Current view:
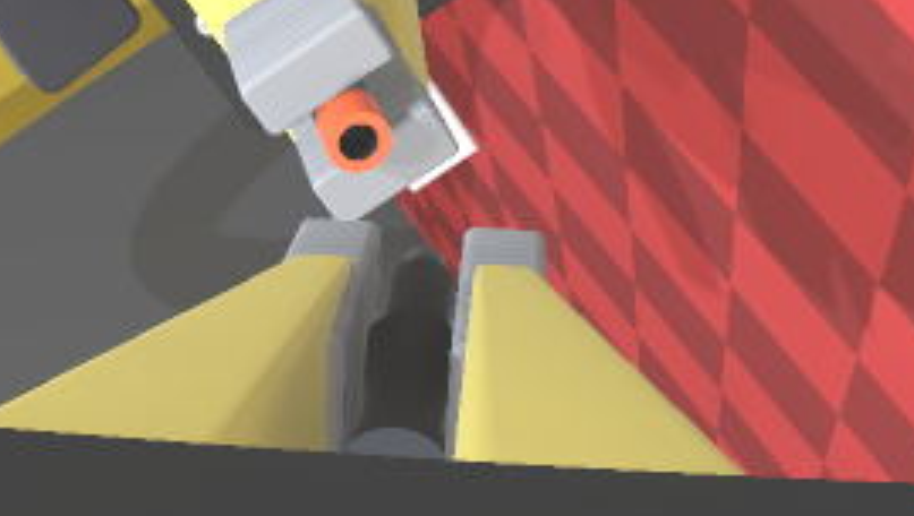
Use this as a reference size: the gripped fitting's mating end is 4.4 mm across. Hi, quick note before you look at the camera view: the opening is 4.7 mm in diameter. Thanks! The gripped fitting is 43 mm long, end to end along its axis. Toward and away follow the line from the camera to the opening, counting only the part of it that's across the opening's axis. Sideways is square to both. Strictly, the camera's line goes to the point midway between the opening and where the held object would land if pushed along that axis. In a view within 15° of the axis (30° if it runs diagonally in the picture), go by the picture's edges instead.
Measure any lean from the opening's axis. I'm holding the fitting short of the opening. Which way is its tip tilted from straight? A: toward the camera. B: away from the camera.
B
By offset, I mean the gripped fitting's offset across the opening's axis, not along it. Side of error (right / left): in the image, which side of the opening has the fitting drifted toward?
Right
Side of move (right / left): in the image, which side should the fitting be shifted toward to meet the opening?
Left
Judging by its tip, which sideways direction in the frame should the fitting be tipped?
Left
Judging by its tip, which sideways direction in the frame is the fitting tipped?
Right
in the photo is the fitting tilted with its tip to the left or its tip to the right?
right
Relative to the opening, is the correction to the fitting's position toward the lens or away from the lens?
Toward the lens
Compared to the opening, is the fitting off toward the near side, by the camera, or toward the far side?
Toward the far side, 2.7 mm.
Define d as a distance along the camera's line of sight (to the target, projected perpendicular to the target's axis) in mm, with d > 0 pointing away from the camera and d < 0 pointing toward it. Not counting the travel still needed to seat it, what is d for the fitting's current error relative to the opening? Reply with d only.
2.7
